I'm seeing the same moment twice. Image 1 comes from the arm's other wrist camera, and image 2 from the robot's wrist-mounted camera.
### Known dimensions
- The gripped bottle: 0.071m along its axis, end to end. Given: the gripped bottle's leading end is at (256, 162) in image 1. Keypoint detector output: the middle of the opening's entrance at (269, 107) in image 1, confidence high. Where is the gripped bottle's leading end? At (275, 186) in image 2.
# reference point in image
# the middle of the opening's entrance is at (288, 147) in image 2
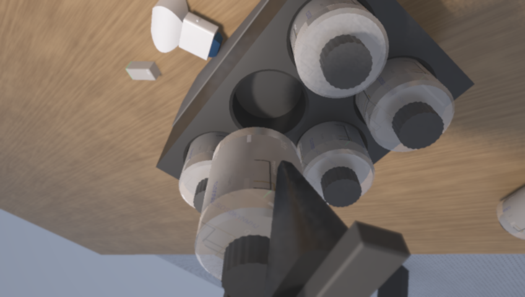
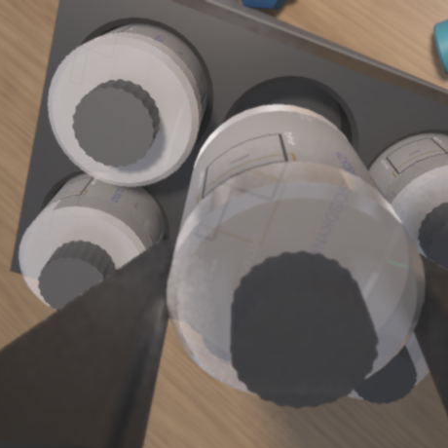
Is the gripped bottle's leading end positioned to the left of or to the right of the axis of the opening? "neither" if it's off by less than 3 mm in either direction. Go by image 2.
left
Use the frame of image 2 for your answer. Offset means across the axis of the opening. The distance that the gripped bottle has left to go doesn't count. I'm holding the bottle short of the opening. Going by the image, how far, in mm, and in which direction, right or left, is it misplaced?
6.3 mm, left
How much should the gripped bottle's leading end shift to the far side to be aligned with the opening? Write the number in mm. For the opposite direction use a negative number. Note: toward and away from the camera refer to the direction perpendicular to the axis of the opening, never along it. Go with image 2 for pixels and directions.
6.6
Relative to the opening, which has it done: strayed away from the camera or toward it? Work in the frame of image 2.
toward
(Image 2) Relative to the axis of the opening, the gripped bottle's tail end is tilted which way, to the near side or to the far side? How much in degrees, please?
0.0°
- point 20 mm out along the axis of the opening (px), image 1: (269, 123)
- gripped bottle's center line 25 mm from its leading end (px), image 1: (255, 194)
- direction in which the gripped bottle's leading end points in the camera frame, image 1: [0.00, -0.56, 0.83]
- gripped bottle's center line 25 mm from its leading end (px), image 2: (281, 225)
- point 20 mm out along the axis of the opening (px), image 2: (292, 165)
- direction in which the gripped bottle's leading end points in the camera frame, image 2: [0.00, -0.44, 0.90]
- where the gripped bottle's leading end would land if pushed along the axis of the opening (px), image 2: (268, 134)
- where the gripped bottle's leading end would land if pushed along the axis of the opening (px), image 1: (257, 114)
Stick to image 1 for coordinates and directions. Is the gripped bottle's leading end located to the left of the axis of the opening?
yes
